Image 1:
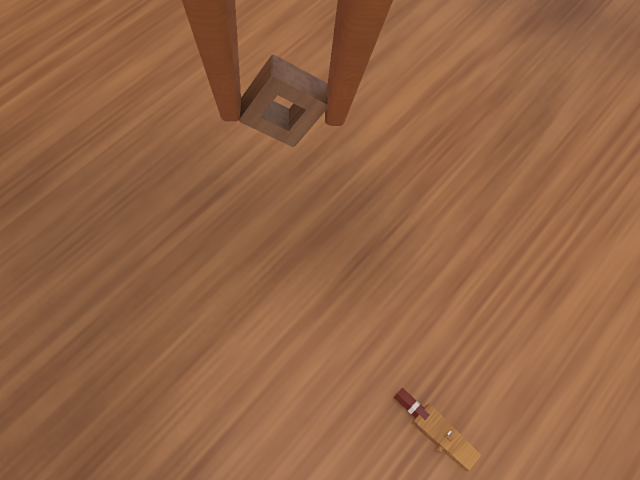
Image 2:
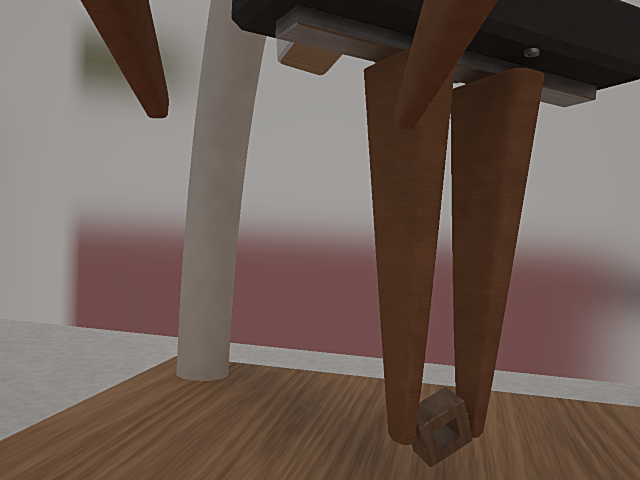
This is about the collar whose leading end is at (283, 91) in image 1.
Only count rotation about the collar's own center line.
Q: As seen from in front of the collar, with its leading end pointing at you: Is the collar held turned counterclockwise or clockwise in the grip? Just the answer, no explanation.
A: counterclockwise

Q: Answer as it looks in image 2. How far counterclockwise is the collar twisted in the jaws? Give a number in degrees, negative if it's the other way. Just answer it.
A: 30

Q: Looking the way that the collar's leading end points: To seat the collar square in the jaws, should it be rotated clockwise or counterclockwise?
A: counterclockwise
